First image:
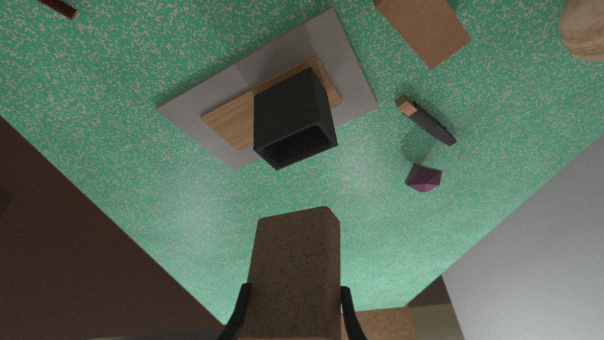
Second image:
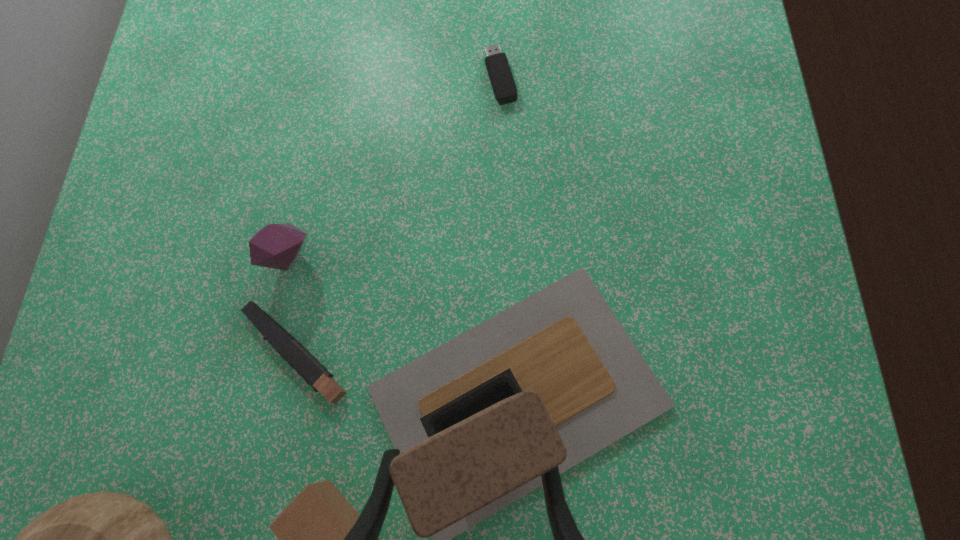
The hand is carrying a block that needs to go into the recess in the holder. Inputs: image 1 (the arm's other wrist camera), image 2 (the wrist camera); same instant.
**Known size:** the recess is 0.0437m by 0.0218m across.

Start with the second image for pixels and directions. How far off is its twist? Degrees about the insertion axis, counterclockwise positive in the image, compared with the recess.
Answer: -2.2
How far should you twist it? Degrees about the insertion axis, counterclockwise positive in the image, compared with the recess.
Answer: +2.2
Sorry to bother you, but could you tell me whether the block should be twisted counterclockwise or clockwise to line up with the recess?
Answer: Counterclockwise
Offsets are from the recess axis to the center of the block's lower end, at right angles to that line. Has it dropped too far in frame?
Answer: Yes
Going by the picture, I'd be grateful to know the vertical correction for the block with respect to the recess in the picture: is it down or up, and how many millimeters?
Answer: Up, 12 mm
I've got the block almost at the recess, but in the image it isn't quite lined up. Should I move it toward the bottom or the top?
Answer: top
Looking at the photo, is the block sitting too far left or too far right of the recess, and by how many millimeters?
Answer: Too far right, 3 mm
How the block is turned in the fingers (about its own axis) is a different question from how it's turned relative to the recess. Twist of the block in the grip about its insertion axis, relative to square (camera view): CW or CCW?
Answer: CCW
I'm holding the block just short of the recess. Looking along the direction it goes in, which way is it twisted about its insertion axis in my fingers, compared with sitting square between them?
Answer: Counterclockwise
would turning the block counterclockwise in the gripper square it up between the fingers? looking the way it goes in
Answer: no
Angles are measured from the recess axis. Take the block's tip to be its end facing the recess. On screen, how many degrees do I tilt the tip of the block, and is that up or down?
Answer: 1.7°, down
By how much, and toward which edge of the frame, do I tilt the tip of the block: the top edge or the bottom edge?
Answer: 1.7° toward the bottom edge
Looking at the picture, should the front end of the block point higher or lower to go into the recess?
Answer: lower
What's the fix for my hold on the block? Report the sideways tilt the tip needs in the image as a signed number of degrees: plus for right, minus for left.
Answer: 9.0°
